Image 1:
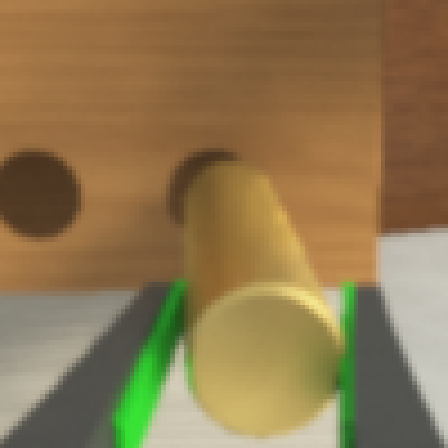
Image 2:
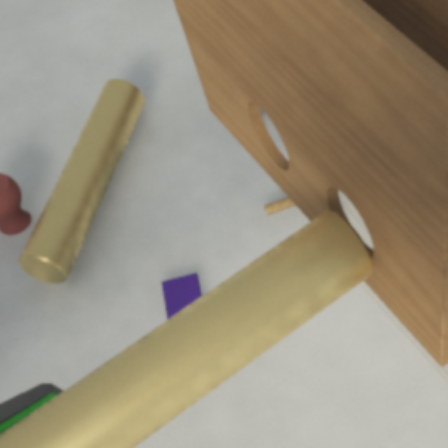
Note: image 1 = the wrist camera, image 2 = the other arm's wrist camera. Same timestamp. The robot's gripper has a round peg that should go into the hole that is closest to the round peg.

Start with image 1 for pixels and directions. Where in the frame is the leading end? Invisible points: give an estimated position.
(230, 203)
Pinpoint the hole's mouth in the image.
(212, 195)
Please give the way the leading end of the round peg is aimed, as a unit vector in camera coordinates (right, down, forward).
[-0.12, -0.20, 0.97]
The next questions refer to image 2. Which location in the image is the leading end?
(351, 241)
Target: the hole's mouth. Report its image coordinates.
(349, 223)
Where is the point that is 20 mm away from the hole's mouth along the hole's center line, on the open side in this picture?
(286, 261)
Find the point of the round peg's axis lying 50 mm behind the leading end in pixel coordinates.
(192, 353)
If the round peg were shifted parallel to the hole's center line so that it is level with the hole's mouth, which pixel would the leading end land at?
(359, 236)
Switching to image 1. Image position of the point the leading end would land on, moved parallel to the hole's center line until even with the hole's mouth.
(230, 201)
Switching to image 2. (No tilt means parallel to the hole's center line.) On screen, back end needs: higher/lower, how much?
Higher, 4°
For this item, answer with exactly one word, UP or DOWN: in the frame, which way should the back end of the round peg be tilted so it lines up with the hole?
UP
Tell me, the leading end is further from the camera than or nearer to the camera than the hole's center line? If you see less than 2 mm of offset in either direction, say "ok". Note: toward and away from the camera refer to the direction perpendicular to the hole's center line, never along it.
ok
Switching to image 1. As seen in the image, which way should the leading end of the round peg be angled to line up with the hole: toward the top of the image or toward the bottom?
bottom
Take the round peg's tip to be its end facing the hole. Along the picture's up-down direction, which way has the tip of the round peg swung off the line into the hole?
Upward
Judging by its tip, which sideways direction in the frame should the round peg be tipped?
Right
